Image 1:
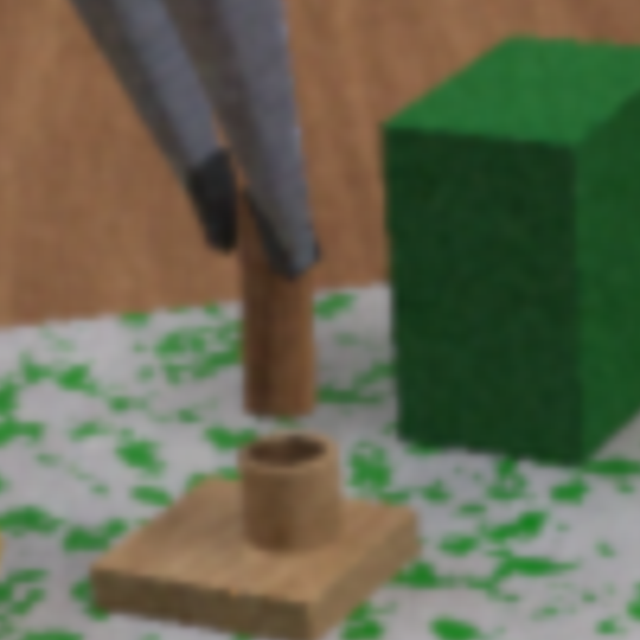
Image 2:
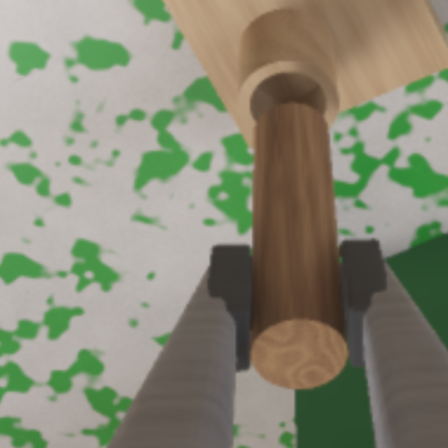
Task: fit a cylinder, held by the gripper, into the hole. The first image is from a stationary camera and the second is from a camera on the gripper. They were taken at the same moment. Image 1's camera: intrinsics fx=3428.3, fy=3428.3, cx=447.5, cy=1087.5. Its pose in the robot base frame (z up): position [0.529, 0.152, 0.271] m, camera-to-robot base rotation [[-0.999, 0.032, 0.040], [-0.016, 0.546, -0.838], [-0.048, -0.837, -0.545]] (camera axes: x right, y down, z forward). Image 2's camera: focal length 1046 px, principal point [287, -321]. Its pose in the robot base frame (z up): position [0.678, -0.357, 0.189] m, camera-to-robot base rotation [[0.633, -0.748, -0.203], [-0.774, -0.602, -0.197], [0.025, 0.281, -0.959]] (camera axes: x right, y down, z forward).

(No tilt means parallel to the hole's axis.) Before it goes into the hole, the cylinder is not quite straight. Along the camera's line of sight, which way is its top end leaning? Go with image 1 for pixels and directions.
Away from the camera
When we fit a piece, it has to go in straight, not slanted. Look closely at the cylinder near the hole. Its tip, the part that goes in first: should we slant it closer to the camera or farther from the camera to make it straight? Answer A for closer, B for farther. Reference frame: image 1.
B
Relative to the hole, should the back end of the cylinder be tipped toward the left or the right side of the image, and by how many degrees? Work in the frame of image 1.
Toward the left side, 3 degrees
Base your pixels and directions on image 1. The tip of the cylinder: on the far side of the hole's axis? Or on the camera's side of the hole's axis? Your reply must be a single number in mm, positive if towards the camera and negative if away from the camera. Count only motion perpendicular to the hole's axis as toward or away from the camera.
+0.2
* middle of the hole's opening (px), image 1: [288, 451]
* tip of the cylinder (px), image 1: [279, 407]
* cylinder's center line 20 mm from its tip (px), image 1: [276, 301]
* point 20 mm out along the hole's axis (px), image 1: [279, 348]
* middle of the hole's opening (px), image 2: [288, 104]
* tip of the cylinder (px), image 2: [291, 133]
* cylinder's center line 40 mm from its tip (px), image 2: [298, 345]
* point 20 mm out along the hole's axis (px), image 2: [291, 185]
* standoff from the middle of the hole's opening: 8.7 mm
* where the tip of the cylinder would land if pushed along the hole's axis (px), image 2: [289, 100]
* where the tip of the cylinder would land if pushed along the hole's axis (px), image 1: [283, 452]
